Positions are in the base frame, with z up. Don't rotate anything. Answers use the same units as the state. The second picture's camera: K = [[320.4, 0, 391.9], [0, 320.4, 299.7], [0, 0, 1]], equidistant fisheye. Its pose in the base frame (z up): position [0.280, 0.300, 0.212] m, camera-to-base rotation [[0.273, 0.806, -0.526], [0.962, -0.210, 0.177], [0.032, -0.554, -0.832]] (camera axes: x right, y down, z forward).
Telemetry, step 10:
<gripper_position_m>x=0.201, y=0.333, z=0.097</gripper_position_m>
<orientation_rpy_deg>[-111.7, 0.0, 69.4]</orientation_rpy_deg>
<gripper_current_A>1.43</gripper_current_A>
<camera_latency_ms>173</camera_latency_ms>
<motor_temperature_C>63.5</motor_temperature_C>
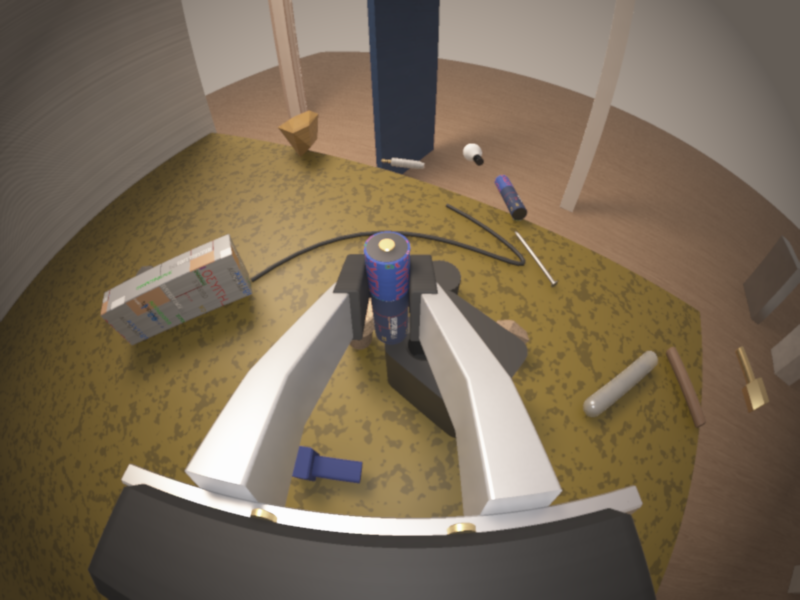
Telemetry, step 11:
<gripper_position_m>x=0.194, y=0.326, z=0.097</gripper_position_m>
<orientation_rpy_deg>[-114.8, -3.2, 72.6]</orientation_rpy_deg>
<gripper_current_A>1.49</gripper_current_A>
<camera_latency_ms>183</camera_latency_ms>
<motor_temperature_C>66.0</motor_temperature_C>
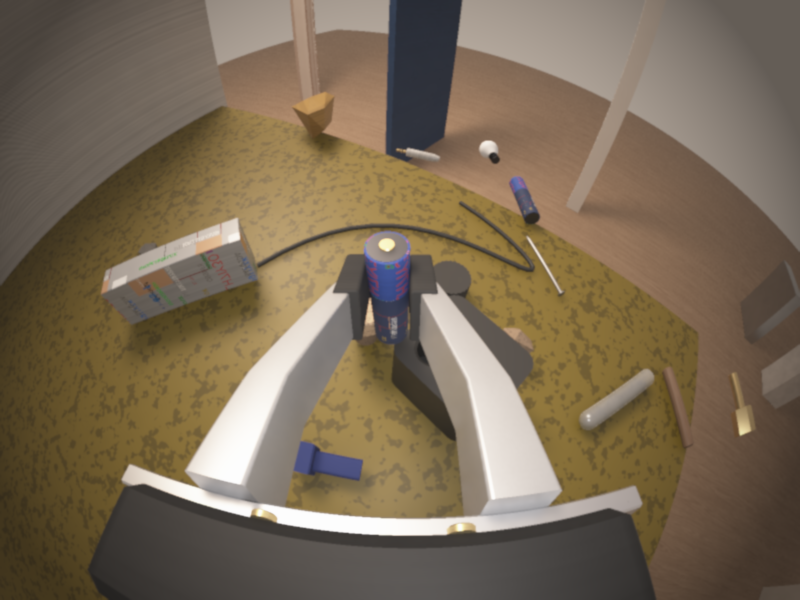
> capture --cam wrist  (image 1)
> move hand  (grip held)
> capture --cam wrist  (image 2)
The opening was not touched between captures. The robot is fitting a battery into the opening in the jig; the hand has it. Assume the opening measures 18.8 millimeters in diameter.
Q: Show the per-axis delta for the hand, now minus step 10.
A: x=-0.007, y=-0.007, z=0.000
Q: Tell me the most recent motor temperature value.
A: 66.0 C
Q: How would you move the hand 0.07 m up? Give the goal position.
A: x=0.194, y=0.326, z=0.167
